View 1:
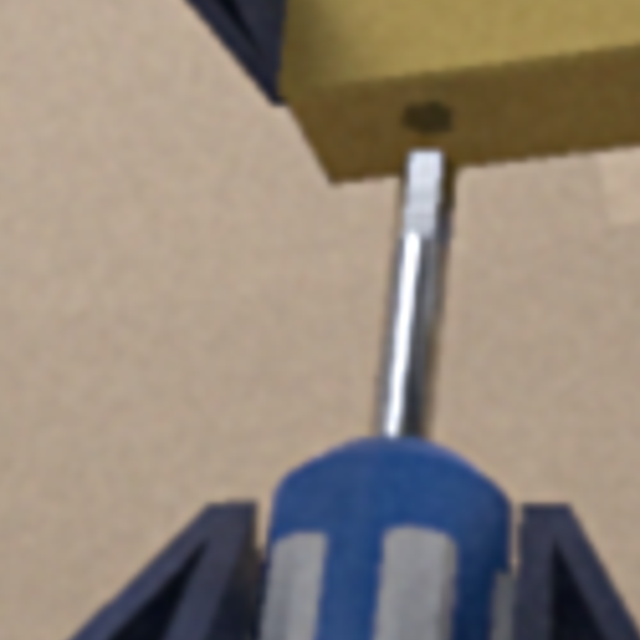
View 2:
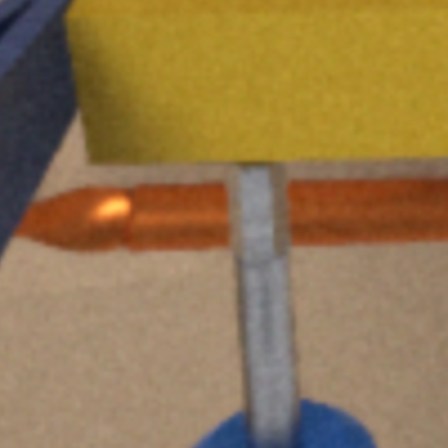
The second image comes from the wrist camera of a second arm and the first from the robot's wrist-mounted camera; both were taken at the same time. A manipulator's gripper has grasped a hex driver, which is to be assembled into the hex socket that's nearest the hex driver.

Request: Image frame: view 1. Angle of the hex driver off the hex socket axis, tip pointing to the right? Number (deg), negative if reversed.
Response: 3
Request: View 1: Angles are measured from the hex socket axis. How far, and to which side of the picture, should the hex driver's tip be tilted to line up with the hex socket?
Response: 3° to the left
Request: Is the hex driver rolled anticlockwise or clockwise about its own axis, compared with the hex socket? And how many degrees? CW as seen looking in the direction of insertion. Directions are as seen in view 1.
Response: Hard to tell from this view: probably between 24° clockwise and 4° anticlockwise. I'd look again from closer, or from another side.
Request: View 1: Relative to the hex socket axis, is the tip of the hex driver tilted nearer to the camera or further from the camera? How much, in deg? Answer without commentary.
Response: further, 5°
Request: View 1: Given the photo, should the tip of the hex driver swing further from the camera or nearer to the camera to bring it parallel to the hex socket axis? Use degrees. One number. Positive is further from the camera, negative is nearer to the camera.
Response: -5
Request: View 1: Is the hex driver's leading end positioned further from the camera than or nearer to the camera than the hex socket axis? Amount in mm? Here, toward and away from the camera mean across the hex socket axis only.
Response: further, 1.1 mm
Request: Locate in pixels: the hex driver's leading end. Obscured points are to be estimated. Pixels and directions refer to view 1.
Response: [429, 165]
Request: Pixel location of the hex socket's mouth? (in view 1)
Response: [429, 119]
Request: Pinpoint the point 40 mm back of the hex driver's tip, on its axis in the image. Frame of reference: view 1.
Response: [388, 566]
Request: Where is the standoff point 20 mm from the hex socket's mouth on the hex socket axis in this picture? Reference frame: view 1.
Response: [420, 309]
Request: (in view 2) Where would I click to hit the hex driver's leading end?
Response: [254, 152]
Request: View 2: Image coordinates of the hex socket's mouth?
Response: [249, 120]
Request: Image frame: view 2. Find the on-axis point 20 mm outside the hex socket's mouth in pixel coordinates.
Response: [270, 295]
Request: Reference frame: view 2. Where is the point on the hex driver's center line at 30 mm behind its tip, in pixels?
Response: [273, 427]
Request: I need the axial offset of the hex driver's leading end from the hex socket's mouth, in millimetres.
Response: 4.4 mm
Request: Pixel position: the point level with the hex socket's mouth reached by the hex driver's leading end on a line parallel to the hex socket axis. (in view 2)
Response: [250, 112]
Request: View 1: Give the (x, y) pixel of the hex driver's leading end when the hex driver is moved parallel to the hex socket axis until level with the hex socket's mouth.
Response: [430, 125]
